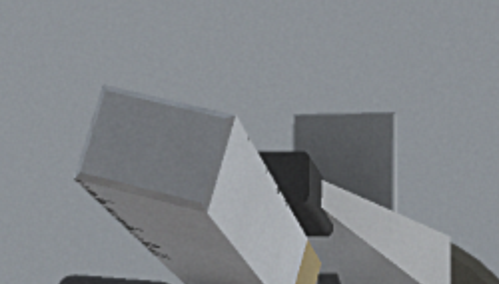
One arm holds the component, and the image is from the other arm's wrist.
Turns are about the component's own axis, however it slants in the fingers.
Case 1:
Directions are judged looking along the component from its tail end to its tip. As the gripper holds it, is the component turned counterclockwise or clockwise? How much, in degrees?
14° counterclockwise
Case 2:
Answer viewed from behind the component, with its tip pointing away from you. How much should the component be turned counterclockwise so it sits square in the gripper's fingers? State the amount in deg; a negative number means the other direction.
-14
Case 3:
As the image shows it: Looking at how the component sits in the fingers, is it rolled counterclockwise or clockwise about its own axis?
clockwise
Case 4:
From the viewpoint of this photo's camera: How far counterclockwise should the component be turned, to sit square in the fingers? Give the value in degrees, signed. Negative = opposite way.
14
